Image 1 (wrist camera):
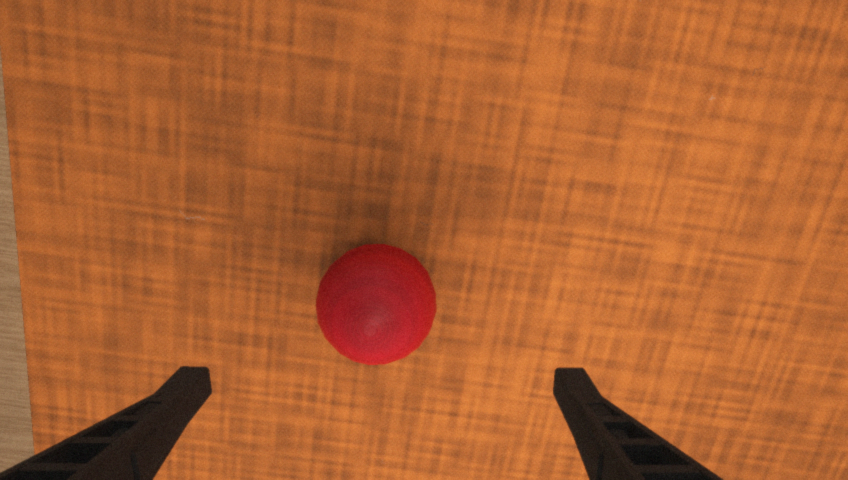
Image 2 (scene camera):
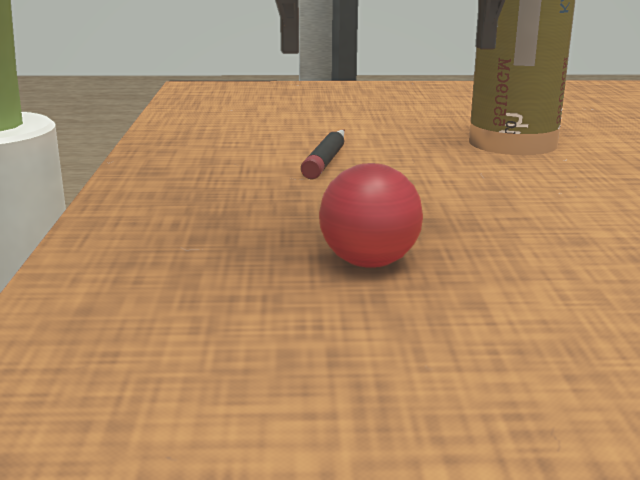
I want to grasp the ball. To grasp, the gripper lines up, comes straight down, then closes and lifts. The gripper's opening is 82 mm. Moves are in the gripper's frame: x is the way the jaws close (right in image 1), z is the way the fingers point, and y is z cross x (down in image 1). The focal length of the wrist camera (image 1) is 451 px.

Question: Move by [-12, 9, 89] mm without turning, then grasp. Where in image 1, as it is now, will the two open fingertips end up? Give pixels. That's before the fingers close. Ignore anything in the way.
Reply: [280, 285] and [468, 286]

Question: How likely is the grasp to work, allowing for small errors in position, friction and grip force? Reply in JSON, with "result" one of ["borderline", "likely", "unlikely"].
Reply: {"result": "likely"}

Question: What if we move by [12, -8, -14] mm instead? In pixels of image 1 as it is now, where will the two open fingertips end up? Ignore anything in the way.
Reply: [232, 381] and [631, 382]

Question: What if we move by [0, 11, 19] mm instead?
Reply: [245, 377] and [532, 377]
